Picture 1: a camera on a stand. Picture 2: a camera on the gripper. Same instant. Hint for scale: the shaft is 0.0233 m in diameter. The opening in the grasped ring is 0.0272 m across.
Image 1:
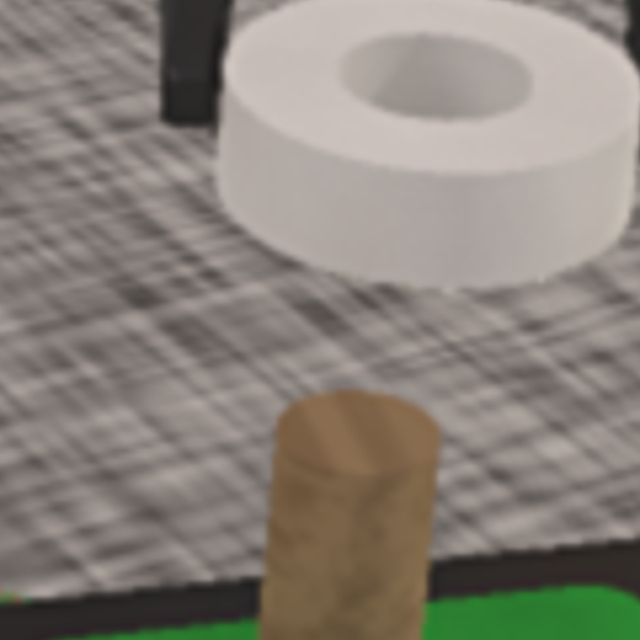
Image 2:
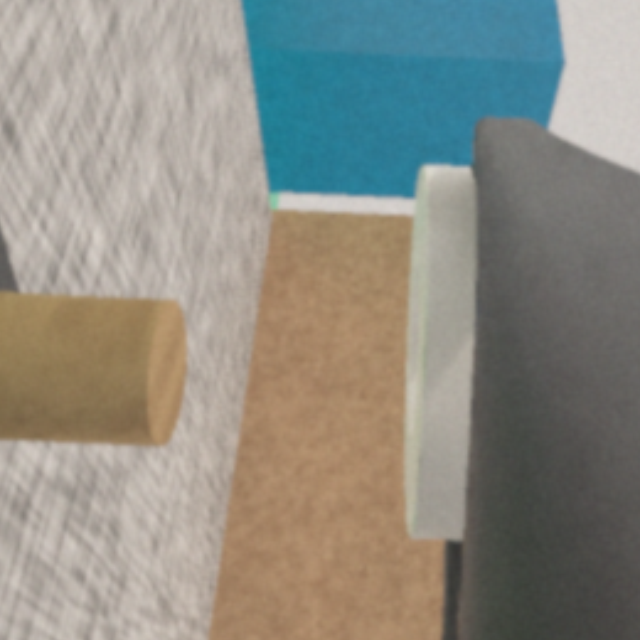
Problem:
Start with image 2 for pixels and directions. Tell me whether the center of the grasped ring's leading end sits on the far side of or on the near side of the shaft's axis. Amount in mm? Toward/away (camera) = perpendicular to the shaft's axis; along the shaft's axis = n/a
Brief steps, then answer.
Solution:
Image 2: leading end at x=413, y=348, shaft at x=169, y=372
Image 1: leading end at x=424, y=189, shaft at x=358, y=431
Let g be the gap along the axis, d the offset away from image 2's camera, and s the offset downward in image 2
s ≈ -5.5 mm
In image 2 it looks 36.9 mm out along the axis: 0.97 g + 0.25 d + 0.01 s = 36.9
In image 1 it looks 33.5 mm out along the axis: 0.87 g - 0.45 d + 0.22 s = 33.5
Solving: g = 38.7 mm, d = -2.3 mm
Answer: near side, 2.3 mm
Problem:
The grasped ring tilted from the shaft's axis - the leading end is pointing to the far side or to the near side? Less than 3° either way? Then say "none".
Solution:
none
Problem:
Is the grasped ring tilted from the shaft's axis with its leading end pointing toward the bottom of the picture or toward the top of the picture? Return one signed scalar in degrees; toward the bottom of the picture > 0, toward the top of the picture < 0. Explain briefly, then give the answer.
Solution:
Leading end at x=413, y=348
10 mm back along its center line: x=476, y=350
If it were straight, that would be at x=476, y=351
The difference has a component of 0.6 px toward the top of the picture
At about 6.36 px/mm, that's 0.6 / 6.36 = 0.1 mm
Its rear end leans asin(0.1 / 10) = 1° that way, so its leading end points toward the bottom of the picture
Answer: 1
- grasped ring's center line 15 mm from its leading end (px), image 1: x=434, y=91
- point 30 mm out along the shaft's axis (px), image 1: x=376, y=241
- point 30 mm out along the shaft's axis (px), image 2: x=356, y=380
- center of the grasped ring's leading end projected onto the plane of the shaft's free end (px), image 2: x=167, y=337
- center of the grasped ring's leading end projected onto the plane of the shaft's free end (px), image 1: x=400, y=435
